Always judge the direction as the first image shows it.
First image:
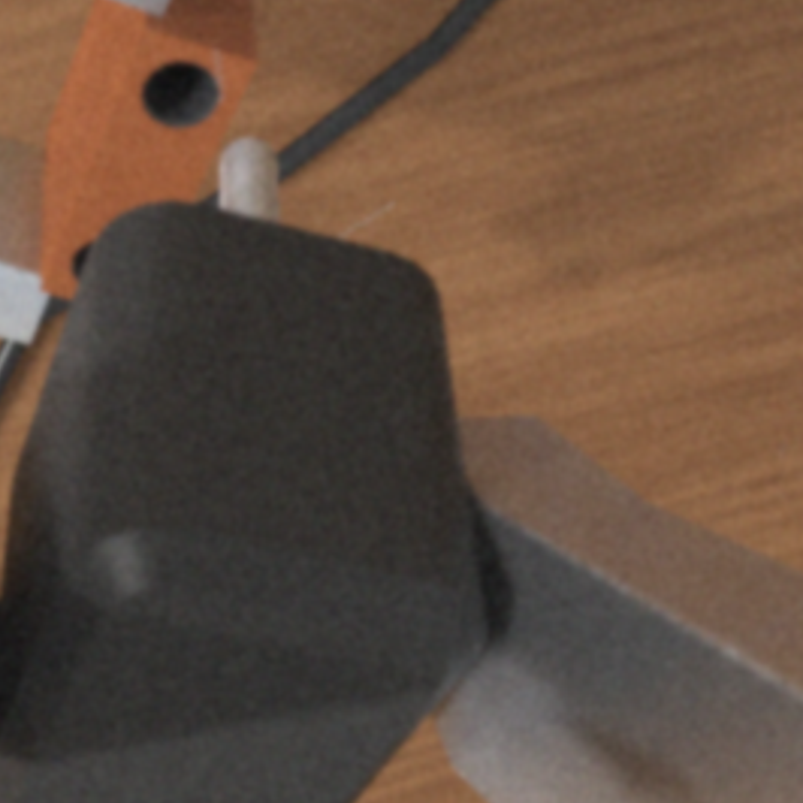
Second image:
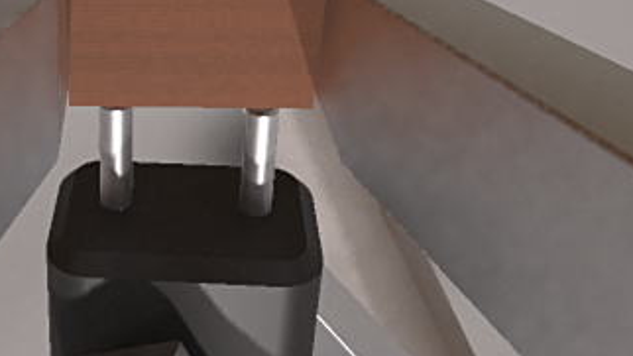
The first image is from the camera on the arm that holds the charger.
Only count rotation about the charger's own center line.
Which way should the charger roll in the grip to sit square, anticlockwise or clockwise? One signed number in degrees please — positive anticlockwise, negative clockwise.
+16

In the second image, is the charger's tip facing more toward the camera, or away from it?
Toward

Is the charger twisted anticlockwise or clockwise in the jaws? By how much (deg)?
16 degrees clockwise
